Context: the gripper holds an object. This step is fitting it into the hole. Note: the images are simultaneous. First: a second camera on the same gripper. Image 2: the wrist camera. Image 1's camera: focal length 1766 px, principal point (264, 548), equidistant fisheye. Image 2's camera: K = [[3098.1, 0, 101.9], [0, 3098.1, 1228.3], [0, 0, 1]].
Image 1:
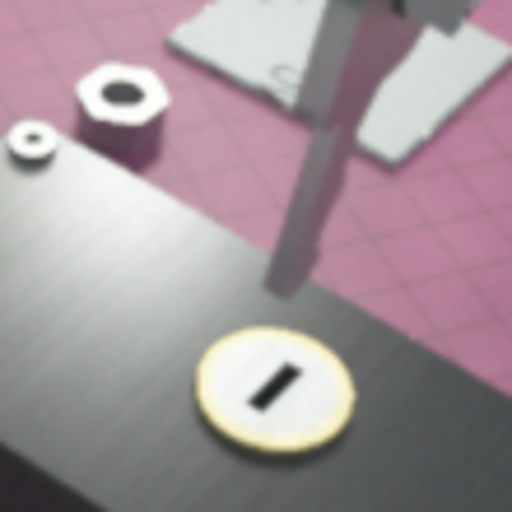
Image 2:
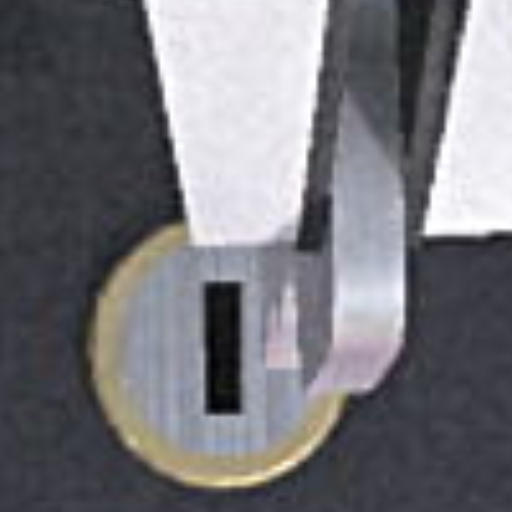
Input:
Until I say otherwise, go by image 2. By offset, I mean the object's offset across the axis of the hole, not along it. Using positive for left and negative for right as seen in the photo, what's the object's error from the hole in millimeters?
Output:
-1.1 mm

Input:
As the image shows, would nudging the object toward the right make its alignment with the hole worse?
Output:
Yes

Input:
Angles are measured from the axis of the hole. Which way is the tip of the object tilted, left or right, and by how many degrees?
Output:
Right, 5.5 degrees

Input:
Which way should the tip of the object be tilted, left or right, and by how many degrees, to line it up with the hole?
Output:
Left, 5.5 degrees

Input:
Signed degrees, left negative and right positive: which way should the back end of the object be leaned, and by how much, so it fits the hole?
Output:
+5.5°
